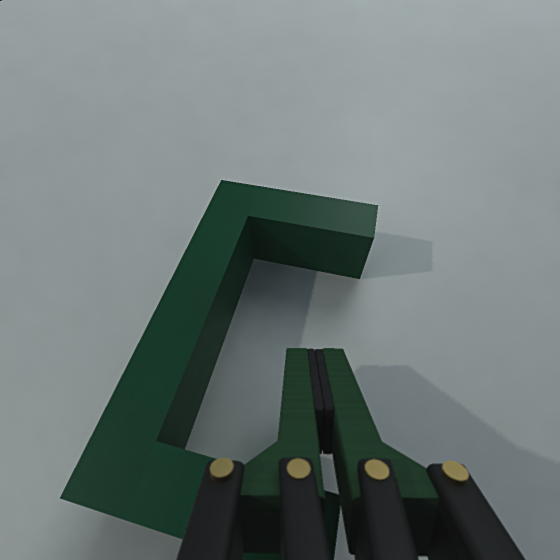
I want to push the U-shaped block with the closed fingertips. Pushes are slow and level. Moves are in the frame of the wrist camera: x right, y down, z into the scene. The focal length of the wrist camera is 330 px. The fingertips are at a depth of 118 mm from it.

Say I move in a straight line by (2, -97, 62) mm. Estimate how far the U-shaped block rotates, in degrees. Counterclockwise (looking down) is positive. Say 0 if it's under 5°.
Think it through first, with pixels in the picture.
The push goes from (314, 367) to (306, 159).
In the picture, it goes mostly up.
The center of mass is at (235, 328). Projected to the push's height, it's at (233, 321).
The push's line passes right of the center of mass.
Pushing up, right of the center of mass, turns it counterclockwise.
Answer: 17

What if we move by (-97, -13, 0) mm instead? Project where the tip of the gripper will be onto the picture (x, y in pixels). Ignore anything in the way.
(44, 332)

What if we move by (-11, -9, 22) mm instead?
(282, 332)

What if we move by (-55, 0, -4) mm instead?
(156, 370)

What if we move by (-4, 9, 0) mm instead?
(302, 393)
